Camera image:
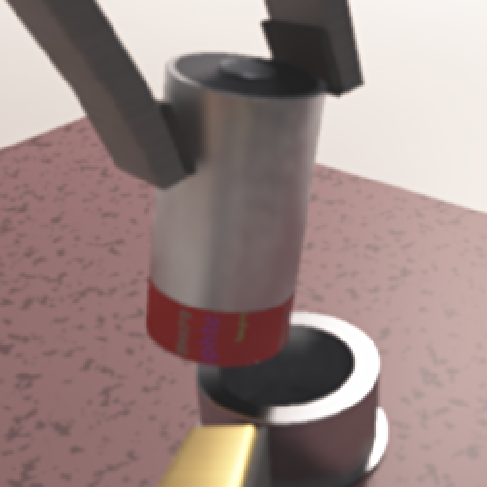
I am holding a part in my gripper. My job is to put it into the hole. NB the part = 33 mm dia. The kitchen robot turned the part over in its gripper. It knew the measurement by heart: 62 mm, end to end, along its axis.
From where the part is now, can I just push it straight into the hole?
Not yet. Swing the part's top 10 degrees to the left and 3 degrees toward the viewer, pivoting on its leading end. Shift the part 15.9 mm to the right. Then slide it straight in.
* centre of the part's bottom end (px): (218, 328)
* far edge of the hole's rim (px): (283, 324)
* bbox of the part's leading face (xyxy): [145, 293, 288, 367]
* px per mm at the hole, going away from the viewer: 2.5
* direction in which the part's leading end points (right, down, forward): [-0.18, 0.89, 0.43]
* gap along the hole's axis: 11.7 mm
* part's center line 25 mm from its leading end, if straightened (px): (209, 233)
